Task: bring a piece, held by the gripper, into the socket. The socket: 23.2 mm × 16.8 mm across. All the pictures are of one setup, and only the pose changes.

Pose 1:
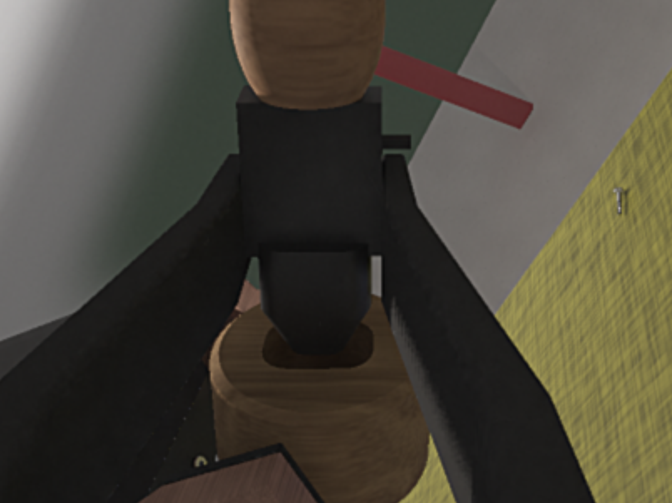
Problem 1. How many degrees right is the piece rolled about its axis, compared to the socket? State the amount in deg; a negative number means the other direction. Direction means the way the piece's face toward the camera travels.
0

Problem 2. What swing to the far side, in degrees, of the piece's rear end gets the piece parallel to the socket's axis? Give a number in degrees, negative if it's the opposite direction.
0
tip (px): [318, 343]
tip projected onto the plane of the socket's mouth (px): [318, 343]
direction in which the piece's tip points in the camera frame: [-0.01, 0.94, 0.35]

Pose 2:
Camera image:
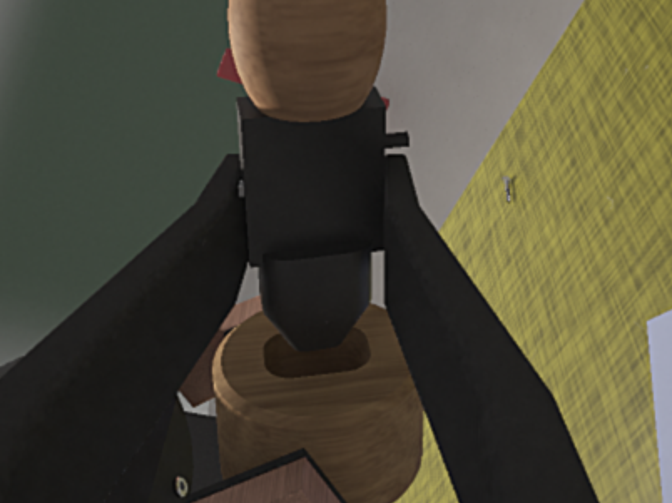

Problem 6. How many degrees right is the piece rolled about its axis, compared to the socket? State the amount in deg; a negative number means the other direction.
+3

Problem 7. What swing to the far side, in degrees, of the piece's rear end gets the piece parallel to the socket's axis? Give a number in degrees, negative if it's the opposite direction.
+5
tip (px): [316, 337]
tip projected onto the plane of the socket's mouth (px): [317, 359]
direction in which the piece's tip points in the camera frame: [-0.03, 0.90, 0.44]

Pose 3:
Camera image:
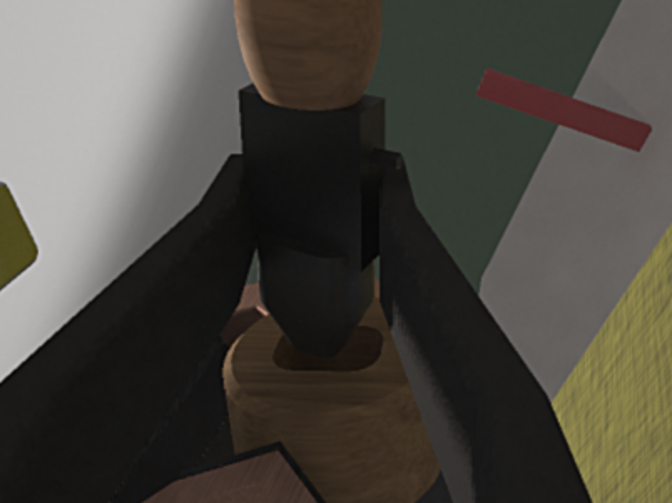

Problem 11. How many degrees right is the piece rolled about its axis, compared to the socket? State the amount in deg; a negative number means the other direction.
-21

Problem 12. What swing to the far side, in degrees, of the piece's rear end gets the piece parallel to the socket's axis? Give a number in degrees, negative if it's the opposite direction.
+3
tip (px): [318, 343]
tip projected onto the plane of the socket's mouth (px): [319, 354]
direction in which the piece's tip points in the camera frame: [-0.01, 0.94, 0.35]

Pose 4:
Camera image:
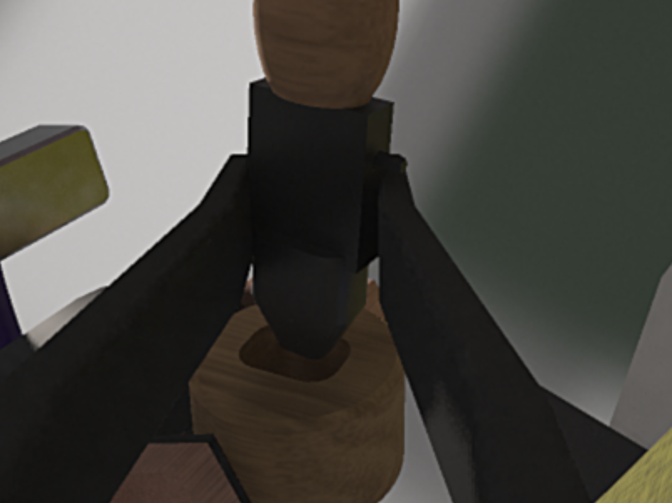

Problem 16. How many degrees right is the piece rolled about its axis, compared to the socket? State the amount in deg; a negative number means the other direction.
-7

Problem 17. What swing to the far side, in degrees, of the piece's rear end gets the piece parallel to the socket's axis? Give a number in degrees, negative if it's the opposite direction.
-1
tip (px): [306, 344]
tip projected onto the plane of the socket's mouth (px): [307, 363]
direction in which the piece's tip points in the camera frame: [-0.09, 0.94, 0.33]

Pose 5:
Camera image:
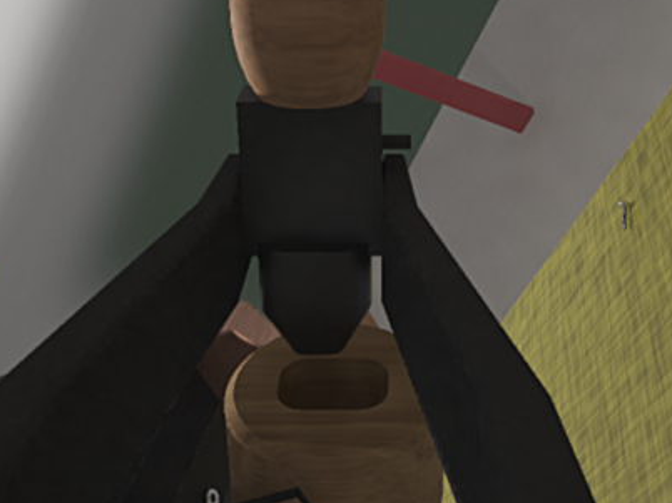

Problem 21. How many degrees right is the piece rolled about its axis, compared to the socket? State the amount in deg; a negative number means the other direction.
0

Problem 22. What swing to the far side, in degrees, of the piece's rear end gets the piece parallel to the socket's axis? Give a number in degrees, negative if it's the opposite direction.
0
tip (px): [318, 343]
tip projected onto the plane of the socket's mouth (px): [319, 372]
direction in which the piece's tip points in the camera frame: [-0.01, 0.94, 0.35]

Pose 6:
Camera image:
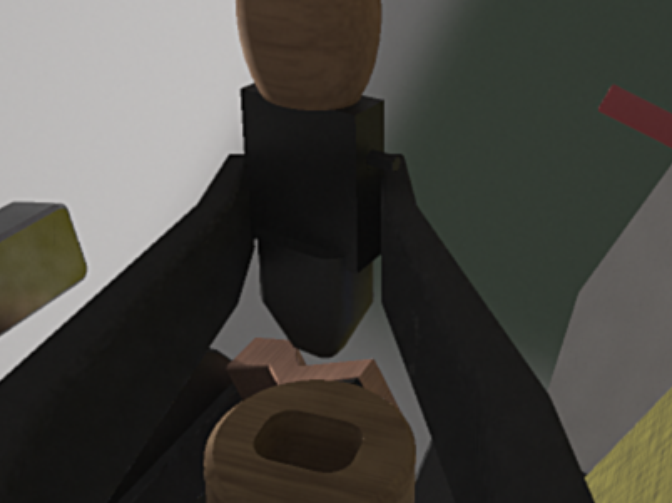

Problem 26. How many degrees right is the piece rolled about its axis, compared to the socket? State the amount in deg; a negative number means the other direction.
-15

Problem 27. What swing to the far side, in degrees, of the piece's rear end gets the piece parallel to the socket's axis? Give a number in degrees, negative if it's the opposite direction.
+1
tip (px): [318, 343]
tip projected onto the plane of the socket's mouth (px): [318, 441]
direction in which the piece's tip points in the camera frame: [-0.01, 0.94, 0.35]

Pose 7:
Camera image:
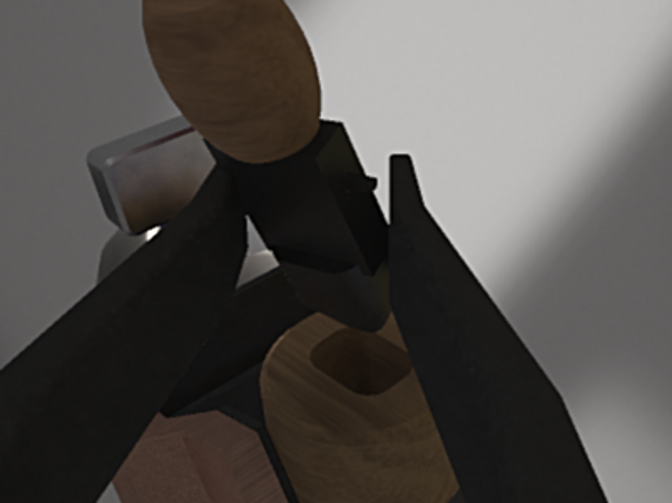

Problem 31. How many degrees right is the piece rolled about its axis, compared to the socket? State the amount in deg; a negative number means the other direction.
+13

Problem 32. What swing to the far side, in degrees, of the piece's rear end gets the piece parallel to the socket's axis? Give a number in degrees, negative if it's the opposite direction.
+13
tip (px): [366, 314]
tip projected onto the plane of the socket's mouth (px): [369, 353]
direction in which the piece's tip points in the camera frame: [0.28, 0.74, 0.61]

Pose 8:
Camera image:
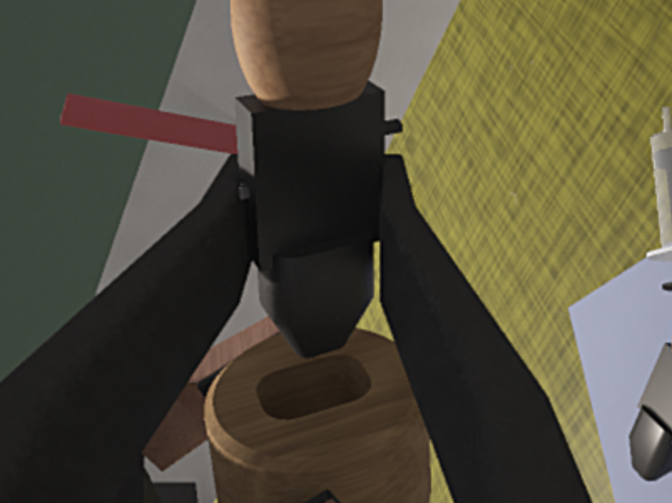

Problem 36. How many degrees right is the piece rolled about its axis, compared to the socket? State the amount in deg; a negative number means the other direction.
+5

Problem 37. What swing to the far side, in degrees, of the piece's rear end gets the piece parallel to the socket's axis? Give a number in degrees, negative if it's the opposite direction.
+1
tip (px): [318, 343]
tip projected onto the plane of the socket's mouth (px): [321, 371]
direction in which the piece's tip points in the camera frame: [-0.01, 0.94, 0.35]
